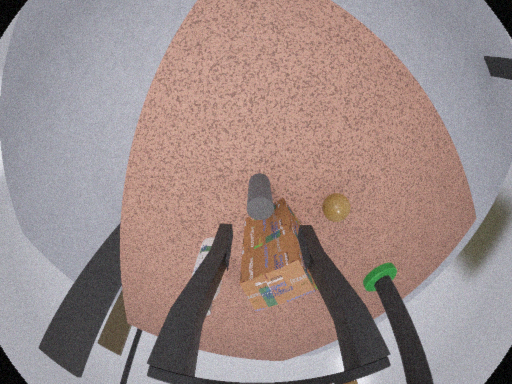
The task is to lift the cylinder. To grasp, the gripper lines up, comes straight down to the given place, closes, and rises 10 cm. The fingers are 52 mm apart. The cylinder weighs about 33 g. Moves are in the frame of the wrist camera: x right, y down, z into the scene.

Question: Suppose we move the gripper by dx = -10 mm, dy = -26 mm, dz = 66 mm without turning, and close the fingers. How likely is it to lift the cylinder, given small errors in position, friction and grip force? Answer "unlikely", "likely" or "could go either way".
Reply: likely

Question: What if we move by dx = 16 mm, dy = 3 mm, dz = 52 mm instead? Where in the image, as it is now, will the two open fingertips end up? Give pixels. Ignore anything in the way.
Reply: [254, 222] and [302, 223]

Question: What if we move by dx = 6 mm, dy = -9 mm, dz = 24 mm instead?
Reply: [242, 215] and [299, 215]
